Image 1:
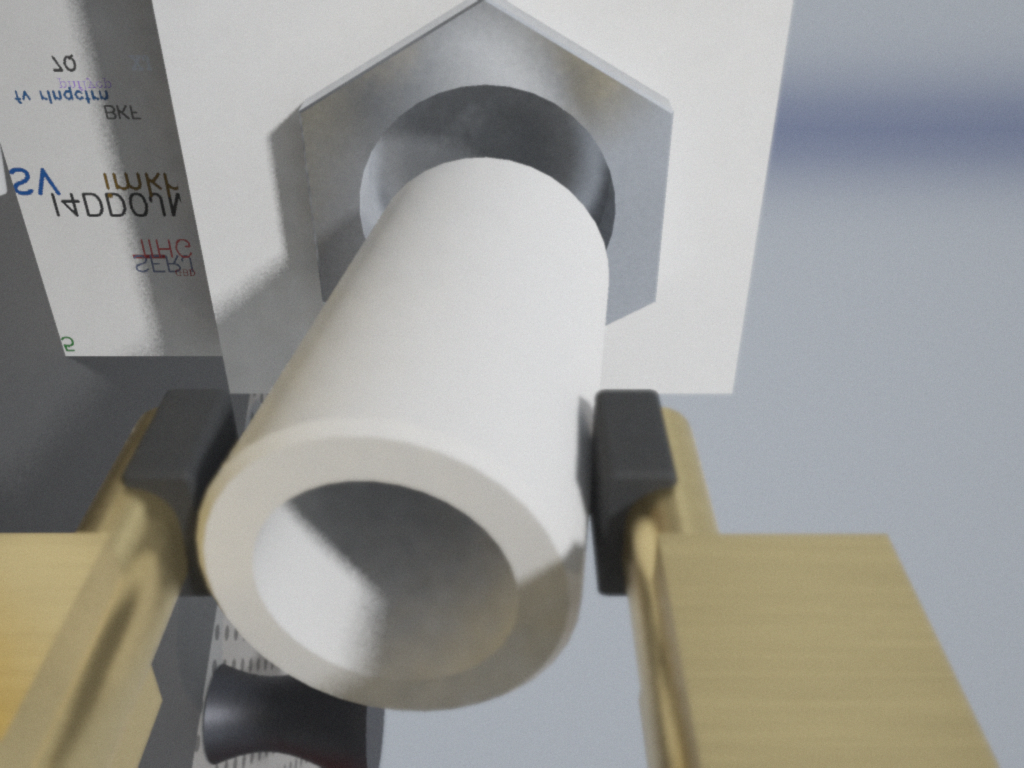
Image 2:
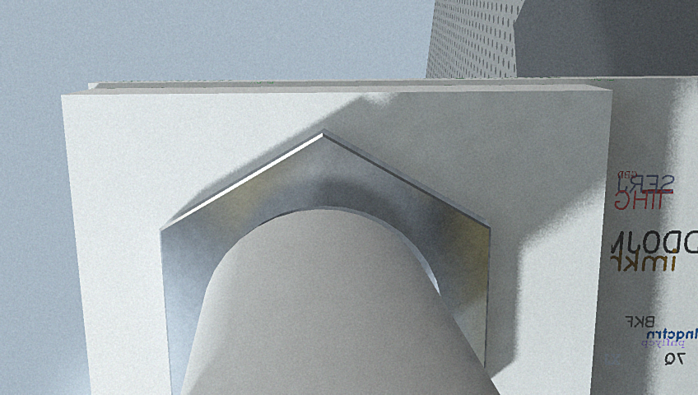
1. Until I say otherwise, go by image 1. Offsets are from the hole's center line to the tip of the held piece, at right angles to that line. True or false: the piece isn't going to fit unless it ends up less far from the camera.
True
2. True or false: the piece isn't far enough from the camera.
False
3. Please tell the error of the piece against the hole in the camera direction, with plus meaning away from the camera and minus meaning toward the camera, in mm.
+5 mm
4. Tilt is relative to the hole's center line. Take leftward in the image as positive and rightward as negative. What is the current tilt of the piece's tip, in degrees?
-7°
